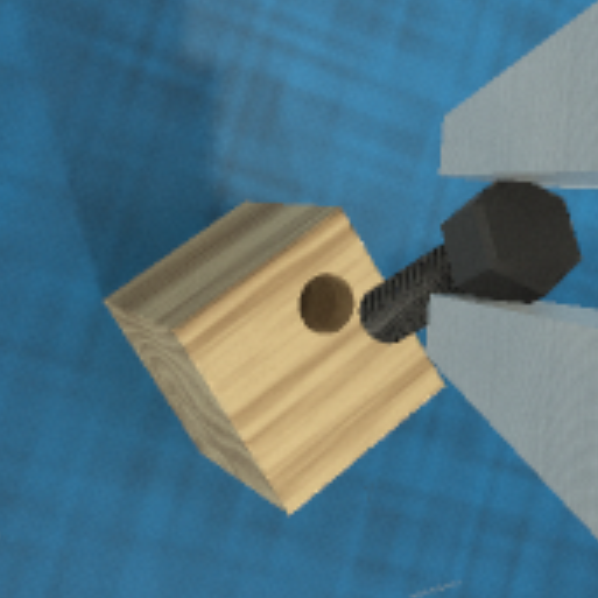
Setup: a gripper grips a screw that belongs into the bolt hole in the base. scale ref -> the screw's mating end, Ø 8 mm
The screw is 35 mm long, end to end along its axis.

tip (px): (384, 315)
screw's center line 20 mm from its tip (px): (460, 271)
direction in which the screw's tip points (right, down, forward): [-0.39, 0.40, 0.83]
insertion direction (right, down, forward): [-0.39, 0.04, 0.92]
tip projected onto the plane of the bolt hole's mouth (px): (336, 304)
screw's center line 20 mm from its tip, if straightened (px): (463, 334)
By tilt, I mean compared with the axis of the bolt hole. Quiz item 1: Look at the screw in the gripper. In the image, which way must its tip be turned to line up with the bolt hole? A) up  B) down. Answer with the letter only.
A
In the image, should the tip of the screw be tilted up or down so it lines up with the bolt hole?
up
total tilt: 21°
